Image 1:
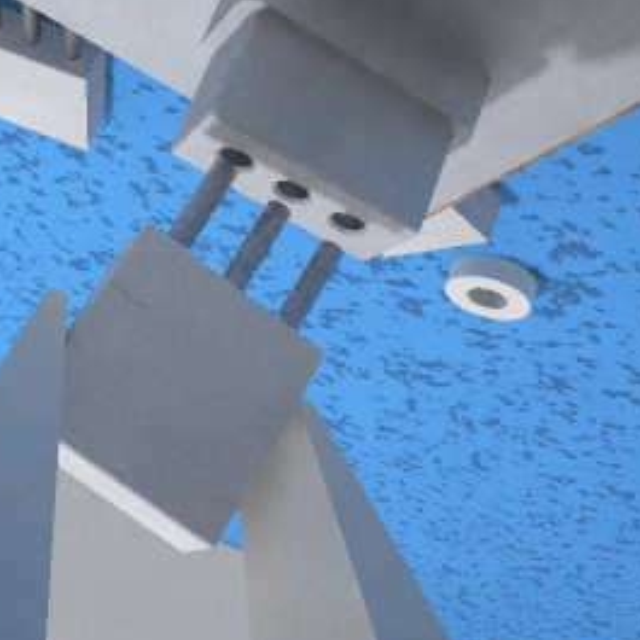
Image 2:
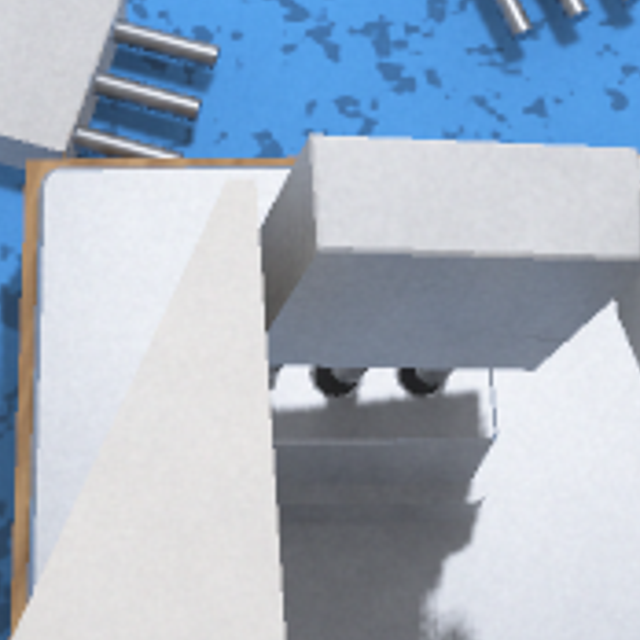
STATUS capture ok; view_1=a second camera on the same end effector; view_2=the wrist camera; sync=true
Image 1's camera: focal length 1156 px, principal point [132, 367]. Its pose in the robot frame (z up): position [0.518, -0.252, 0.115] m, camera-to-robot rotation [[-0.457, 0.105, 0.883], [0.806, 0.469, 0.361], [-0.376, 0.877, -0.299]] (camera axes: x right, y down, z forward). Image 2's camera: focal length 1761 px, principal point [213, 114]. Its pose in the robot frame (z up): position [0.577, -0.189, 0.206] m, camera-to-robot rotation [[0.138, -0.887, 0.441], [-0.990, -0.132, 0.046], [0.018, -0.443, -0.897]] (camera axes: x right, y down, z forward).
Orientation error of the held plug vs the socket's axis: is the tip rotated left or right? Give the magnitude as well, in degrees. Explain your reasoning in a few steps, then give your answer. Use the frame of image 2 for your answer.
Tip at [347, 367]
30 mm back along its center line: [443, 247]
If it were straight, that would be at [381, 244]
The difference has a component of 61.0 px right
At about 13.16 px/mm, that's 61.0 / 13.16 = 4.6 mm
Its back end leans asin(4.6 / 30) = 9° that way, so its tip points left
Answer: left, 9 deg
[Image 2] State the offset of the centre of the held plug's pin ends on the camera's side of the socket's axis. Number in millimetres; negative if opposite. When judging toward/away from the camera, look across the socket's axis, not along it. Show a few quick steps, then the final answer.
Image 2: tip at [347, 367], socket at [336, 373]
Image 1: tip at [279, 208], socket at [291, 192]
Let g be the gap along the axis, d the offset away from image 2's camera, and s the offset to the right in image 2
s ≈ 0.9 mm
In image 2 it looks 0.8 mm out along the axis: 0.32 g + 0.95 d - 0.01 s = 0.8
In image 1 it looks 2.3 mm out along the axis: 0.88 g + 0.39 d - 0.27 s = 2.3
Solving: g = 3.0 mm, d = -0.1 mm
Answer: 0.1
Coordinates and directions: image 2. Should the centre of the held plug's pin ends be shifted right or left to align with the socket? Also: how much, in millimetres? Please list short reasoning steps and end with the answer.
Tip at [347, 367], socket at [336, 373]
Gap along the axis ≈ 2.9 mm
Pushed straight in, it lands at [345, 376]
Its miss has a component of 9.2 px right
Scale that way ≈ 10.78 px/mm
Offset = 9.2 / 10.78 = 0.9 mm
Answer: left, 0.9 mm
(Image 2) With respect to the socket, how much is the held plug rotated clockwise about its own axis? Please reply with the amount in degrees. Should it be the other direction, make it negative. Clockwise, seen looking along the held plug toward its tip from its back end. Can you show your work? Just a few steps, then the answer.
Across its tip, its midline runs from [247, 365] to [446, 368]
Matched to the socket, that would run from [246, 363] to [446, 371]
So it's rolled about 1° counterclockwise
Answer: -1
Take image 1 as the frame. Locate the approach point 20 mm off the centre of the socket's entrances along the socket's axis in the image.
[233, 337]
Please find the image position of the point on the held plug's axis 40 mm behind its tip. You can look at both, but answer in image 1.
[105, 487]
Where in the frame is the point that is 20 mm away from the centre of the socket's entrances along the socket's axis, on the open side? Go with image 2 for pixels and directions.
[355, 298]
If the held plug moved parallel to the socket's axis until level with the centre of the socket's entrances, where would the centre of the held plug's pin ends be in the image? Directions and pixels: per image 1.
[287, 188]
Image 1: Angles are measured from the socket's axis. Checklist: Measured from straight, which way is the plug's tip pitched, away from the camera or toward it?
The tip is pitched 3° away from the camera.
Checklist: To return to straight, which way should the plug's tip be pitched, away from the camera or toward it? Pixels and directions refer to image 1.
The tip should be pitched 3° toward the camera.
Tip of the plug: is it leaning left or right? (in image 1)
Right.
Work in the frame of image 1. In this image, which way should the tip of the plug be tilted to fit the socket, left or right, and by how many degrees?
Left, 9 degrees
